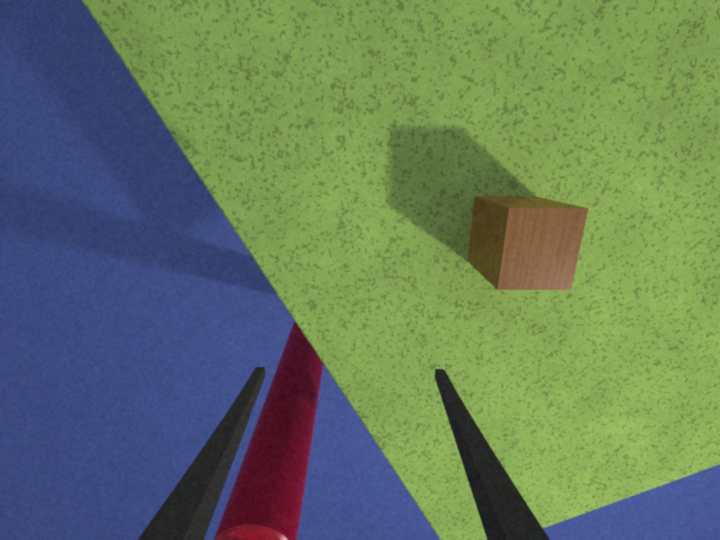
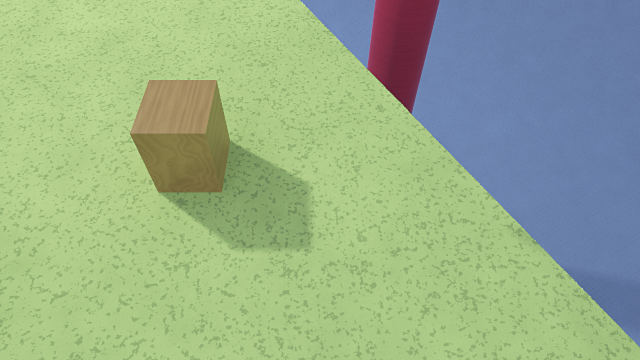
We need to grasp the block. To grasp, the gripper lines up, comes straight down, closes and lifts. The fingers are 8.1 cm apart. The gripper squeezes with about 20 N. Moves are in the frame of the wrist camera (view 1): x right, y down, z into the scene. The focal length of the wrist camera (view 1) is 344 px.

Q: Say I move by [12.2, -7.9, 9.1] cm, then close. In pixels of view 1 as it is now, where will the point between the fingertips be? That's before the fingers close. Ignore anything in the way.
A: [519, 228]

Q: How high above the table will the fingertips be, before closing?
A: 2.5 cm

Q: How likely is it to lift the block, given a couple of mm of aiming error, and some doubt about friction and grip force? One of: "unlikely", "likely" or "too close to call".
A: likely
